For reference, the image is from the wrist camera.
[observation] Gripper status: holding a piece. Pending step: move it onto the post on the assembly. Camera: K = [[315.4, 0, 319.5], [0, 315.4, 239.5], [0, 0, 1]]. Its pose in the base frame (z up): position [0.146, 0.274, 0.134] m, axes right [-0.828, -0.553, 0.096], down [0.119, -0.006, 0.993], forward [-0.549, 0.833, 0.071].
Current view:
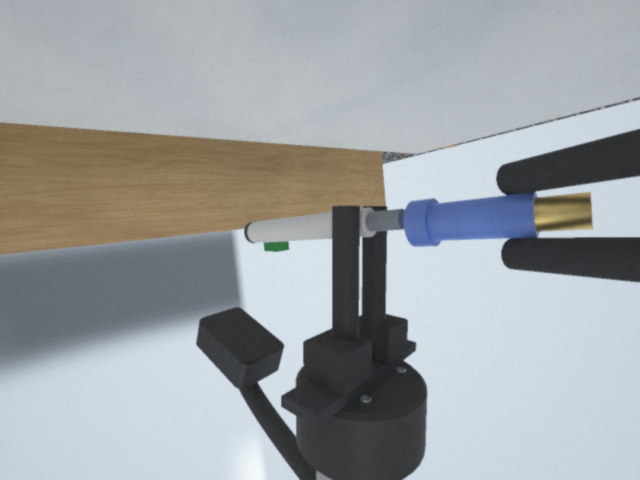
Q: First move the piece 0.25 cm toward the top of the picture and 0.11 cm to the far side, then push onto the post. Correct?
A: Yes. It's already straight, so go ahead.
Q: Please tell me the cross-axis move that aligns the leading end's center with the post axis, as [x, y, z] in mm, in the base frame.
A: [-1.1, 0.3, -2.5]
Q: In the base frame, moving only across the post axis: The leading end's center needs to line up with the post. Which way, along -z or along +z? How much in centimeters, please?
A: -z, 0.25 cm
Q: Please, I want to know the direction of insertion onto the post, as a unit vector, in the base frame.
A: [0.26, 0.97, 0.01]
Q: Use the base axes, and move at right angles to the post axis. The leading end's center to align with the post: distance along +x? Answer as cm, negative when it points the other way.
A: -0.11
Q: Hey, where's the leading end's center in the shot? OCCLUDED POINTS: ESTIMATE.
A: [413, 223]
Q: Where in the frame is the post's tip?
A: [402, 219]
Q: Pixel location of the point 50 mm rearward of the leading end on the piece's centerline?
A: [558, 213]
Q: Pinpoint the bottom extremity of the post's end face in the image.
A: [403, 229]
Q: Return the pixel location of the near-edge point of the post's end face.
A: [397, 219]
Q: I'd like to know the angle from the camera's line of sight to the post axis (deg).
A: 63°
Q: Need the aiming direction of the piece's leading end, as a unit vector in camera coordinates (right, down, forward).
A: [-0.75, 0.04, 0.66]
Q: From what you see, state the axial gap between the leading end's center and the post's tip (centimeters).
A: 0.56 cm
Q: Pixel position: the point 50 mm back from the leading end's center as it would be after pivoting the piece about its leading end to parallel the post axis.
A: [558, 212]
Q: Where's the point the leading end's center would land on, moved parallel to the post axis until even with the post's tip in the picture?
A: [402, 224]
